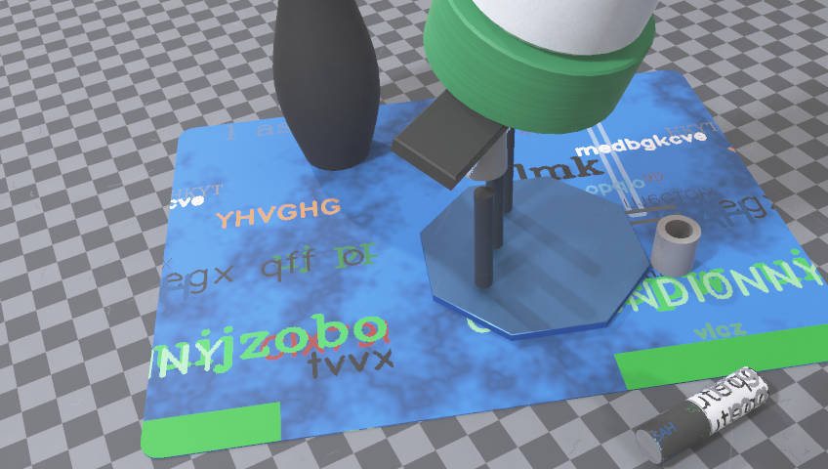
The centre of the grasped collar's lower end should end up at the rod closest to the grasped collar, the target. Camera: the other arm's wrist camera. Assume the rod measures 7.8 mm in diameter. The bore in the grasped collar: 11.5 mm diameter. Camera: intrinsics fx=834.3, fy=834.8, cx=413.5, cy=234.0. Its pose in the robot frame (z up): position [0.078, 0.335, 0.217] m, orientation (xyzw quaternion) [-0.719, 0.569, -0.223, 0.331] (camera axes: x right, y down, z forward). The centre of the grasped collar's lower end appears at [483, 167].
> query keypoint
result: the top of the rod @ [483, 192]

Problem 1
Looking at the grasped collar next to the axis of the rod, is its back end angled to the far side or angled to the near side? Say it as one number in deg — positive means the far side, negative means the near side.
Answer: 2.1
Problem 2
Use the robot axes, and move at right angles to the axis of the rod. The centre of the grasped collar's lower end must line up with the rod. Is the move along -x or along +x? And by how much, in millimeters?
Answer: -x, 3.8 mm
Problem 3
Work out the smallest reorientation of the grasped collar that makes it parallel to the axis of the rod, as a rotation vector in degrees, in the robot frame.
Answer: [3, -2, 0]
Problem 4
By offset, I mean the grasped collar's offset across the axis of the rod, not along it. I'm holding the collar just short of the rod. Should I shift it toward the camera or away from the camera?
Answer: I should shift it toward the camera.
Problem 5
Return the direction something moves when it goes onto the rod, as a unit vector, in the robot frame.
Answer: [0.00, 0.00, -1.00]
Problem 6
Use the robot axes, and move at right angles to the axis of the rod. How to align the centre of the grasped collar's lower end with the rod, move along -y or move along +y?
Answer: -y
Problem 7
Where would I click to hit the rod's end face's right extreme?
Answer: [493, 192]
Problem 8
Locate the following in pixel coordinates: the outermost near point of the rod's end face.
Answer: [483, 199]
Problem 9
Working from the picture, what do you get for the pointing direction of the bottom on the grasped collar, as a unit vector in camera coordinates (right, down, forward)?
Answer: [0.09, 0.75, 0.65]
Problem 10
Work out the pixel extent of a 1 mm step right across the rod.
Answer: 2.6
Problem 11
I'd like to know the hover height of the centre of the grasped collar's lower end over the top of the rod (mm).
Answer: 9.1 mm
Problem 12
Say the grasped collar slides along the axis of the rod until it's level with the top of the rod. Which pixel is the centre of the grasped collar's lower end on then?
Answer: [483, 186]
